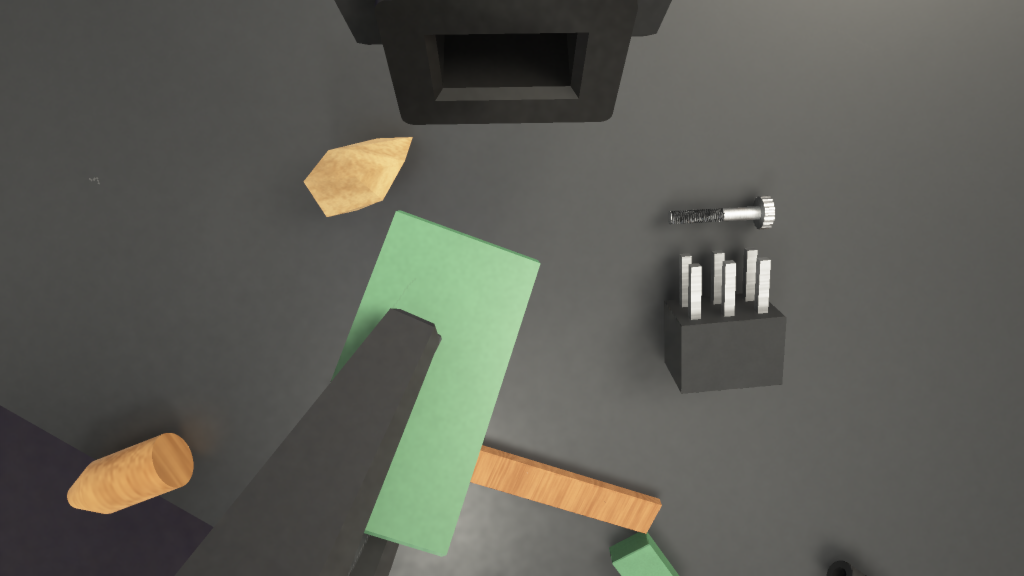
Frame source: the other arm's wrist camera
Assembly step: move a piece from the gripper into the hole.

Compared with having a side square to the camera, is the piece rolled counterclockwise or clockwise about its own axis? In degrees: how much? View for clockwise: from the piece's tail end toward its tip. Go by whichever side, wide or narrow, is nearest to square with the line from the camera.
clockwise, 0.6 degrees
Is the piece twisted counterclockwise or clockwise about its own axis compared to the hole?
clockwise
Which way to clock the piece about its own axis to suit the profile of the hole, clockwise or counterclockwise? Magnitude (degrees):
counterclockwise, 11.2 degrees
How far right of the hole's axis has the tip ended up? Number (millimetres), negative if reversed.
-5.9
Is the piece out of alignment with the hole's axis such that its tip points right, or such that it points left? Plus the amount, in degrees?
right, 18.8 degrees
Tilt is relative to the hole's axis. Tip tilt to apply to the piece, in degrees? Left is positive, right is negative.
+18.8°
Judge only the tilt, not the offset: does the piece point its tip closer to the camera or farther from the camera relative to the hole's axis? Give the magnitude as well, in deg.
closer, 9.7 degrees
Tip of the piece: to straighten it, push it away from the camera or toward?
Away
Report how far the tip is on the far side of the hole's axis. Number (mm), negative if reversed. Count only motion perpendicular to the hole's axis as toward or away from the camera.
-1.3
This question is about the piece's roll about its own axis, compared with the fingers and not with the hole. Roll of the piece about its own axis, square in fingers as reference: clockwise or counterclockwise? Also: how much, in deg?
clockwise, 12.6 degrees
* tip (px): (466, 244)
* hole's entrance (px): (506, 69)
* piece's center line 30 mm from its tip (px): (386, 469)
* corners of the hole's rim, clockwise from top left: (435, 42), (578, 40), (570, 93), (442, 95)
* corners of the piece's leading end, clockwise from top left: (400, 210), (537, 259), (524, 273), (400, 229)
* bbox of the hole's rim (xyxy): [435, 40, 578, 95]
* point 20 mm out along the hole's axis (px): (509, 182)
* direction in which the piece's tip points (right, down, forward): [0.31, -0.93, 0.22]
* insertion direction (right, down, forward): [-0.02, -0.93, 0.38]
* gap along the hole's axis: 30.2 mm
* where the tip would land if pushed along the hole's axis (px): (467, 63)
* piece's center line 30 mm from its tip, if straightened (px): (464, 481)
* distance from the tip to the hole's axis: 6.1 mm
